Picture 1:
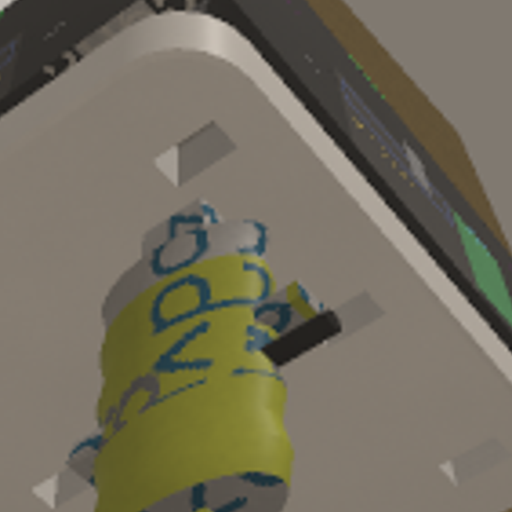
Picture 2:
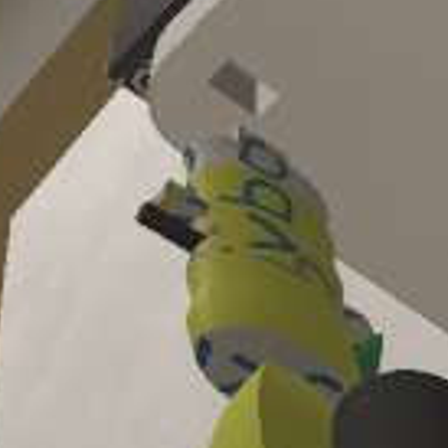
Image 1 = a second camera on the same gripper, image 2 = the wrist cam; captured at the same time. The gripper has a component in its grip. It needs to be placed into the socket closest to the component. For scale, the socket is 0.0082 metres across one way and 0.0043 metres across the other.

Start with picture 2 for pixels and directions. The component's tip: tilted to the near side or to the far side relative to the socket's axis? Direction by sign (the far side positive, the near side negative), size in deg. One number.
2
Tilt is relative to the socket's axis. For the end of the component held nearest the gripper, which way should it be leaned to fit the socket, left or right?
left
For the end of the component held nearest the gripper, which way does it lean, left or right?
right
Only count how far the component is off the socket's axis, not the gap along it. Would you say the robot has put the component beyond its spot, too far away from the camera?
Yes
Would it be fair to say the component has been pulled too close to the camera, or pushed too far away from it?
pushed
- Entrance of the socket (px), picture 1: (195, 154)
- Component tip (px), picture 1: (183, 225)
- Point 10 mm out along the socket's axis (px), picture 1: (195, 208)
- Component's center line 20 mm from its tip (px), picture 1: (186, 374)
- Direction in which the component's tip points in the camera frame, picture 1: [-0.03, -0.55, 0.83]
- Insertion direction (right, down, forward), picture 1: [-0.01, -0.49, 0.87]
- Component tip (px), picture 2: (252, 149)
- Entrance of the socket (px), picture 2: (242, 88)
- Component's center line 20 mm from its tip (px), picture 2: (266, 262)
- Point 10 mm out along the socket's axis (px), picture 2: (242, 135)
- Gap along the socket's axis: 11.4 mm
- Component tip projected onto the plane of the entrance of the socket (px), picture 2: (252, 95)
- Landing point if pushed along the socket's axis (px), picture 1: (183, 162)
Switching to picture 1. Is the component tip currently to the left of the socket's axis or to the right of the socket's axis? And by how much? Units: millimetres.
1.2 mm left
